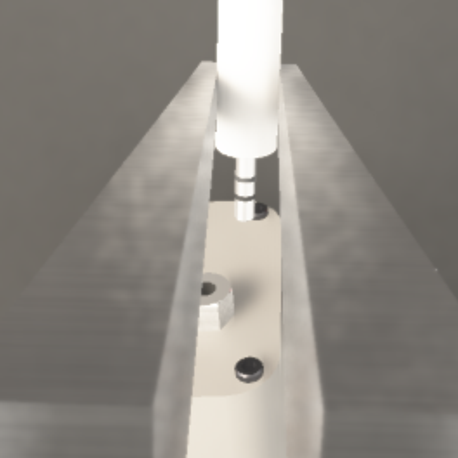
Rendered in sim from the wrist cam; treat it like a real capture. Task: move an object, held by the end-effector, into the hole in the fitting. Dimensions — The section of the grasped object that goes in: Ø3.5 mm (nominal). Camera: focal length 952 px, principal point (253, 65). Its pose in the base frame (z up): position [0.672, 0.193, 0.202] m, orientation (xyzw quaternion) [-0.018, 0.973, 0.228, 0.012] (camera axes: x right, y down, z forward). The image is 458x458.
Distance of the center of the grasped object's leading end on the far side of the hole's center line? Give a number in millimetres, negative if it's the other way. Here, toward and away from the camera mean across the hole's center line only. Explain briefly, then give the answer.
Tip at (244, 218), hole at (205, 288)
Gap along the axis ≈ 20.5 mm
Pushed straight in, it lands at (252, 310)
Its miss has a component of 26.2 px towards the camera
Scale that way ≈ 3.5 px/mm
Offset = 26.2 / 3.5 = 7.5 mm
Final answer: -7.5
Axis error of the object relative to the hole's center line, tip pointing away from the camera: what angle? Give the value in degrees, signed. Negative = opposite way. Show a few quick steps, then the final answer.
If it were straight, the object would be seen about 55° from end-on
It's seen about 62° from end-on
Its back end leans 62 - 55 = 7° away from the camera, so its tip points towards the camera
Final answer: -7
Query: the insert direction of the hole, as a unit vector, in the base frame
[-0.10, 1.00, 0.00]
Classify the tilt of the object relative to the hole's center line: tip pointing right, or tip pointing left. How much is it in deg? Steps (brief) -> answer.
Tip at (244, 218)
30 mm back along its center line: (249, 56)
If it were straight, that would be at (230, 65)
The difference has a component of 19.7 px right
At about 6.13 px/mm, that's 19.7 / 6.13 = 3.2 mm
Its back end leans asin(3.2 / 30) = 6° that way, so its tip points left
Final answer: Left, 6 degrees
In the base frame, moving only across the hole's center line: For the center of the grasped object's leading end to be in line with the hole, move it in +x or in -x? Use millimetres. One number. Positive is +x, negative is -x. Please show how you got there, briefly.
Move right ≈ -8.3 mm, along [-0.99, -0.10, -0.12]
Move away from the camera ≈ 7.5 mm, along [0.12, 0.01, -0.99]
x: -8.3 × -0.99 + 7.5 × 0.12 = 9.1 mm
Final answer: 9.1
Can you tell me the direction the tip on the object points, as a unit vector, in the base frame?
[0.00, 0.99, 0.13]
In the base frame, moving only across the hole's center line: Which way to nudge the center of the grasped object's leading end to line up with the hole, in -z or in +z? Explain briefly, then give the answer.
Move right ≈ -8.3 mm, along [-0.99, -0.10, -0.12]
Move away from the camera ≈ 7.5 mm, along [0.12, 0.01, -0.99]
z: -8.3 × -0.12 + 7.5 × -0.99 = -6.4 mm
Final answer: -z
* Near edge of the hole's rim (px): (205, 296)
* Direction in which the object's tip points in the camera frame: [-0.03, 0.94, 0.33]
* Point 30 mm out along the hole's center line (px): (190, 155)
